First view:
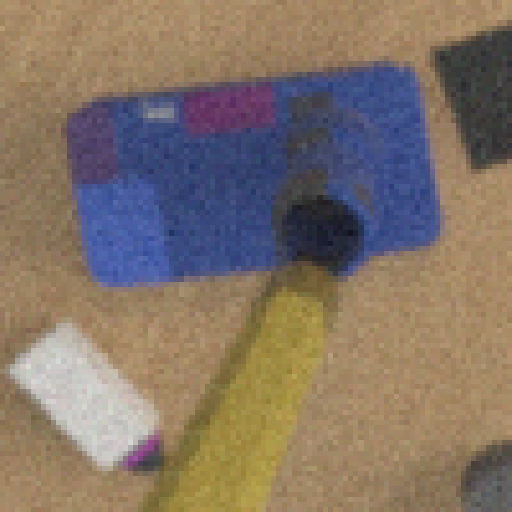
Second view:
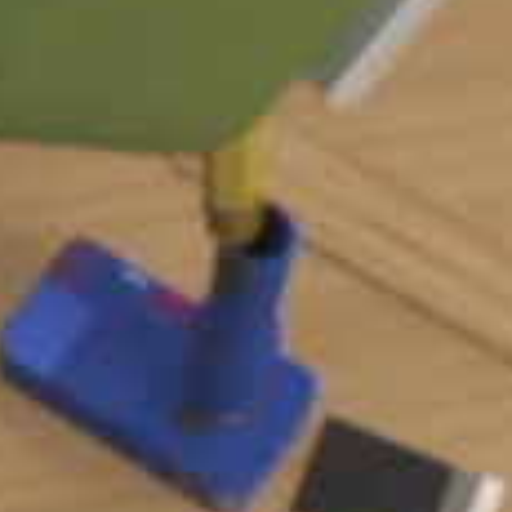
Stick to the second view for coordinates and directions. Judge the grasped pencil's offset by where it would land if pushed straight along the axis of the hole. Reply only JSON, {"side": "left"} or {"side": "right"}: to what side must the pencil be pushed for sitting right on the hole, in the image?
{"side": "right"}
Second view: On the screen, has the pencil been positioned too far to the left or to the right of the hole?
It has been positioned too far to the left.
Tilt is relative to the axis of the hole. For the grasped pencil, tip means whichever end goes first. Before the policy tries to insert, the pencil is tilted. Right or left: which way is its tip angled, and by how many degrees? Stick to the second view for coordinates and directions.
Right, 6 degrees
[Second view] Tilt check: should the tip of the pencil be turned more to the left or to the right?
left
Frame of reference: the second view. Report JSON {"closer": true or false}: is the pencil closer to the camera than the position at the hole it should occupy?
{"closer": true}
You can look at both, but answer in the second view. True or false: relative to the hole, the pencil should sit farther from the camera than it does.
True
